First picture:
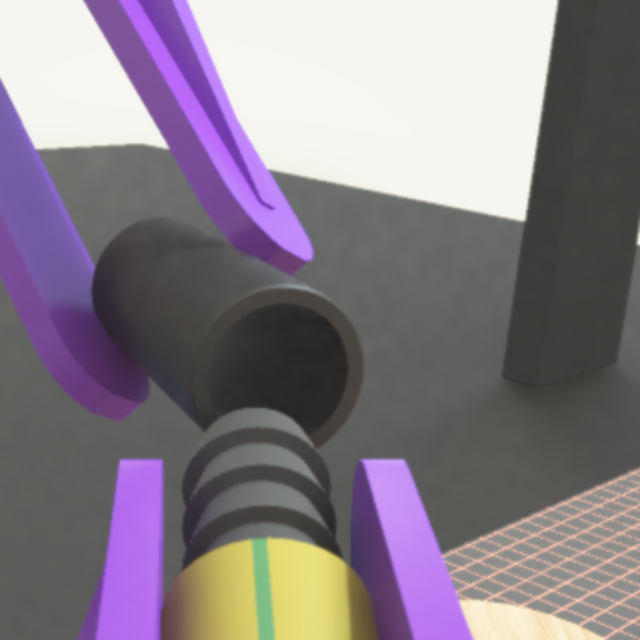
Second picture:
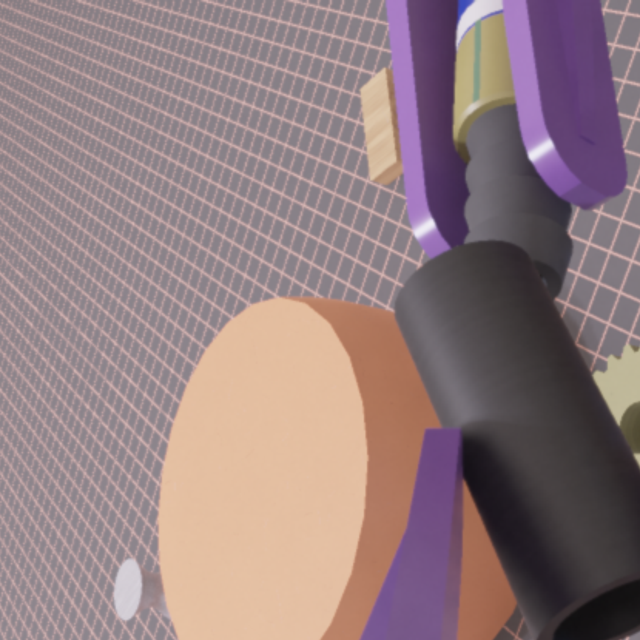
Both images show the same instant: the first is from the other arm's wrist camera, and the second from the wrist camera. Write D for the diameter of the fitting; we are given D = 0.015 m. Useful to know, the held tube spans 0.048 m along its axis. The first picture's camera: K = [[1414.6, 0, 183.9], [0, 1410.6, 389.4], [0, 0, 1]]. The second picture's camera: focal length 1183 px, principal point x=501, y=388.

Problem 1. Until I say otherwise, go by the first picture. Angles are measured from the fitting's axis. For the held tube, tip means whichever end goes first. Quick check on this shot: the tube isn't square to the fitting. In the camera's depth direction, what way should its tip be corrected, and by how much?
Away from the camera, 14°

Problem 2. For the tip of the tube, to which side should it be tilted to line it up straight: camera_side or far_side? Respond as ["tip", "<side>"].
["tip", "far_side"]

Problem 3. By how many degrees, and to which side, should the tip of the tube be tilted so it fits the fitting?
17° to the left

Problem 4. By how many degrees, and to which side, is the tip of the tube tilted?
17° to the right

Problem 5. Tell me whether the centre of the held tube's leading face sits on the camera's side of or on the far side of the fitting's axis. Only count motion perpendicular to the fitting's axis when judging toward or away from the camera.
Camera's side
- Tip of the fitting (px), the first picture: x=253, y=455
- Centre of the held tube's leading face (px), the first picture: x=279, y=375
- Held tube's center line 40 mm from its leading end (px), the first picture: x=176, y=299
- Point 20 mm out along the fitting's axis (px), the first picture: x=246, y=360
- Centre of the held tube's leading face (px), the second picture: x=463, y=291
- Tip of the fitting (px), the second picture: x=518, y=285
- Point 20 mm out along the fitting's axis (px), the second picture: x=519, y=413
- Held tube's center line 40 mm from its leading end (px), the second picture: x=588, y=553
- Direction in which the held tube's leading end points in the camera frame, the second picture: [-0.37, -0.78, 0.51]
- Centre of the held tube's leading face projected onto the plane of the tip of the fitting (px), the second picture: x=464, y=269
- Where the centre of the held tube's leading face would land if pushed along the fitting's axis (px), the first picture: x=281, y=393

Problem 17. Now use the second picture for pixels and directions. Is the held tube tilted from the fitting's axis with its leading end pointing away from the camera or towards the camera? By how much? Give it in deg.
Away, 1°
